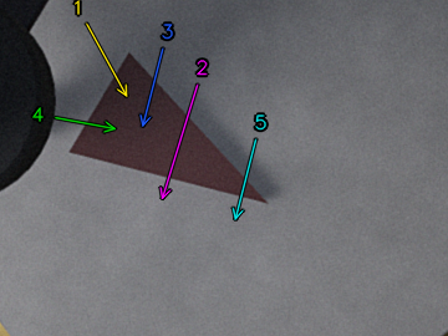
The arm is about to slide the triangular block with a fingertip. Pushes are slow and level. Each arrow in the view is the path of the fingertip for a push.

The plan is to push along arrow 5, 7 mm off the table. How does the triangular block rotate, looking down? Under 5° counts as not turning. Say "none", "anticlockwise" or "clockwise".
clockwise
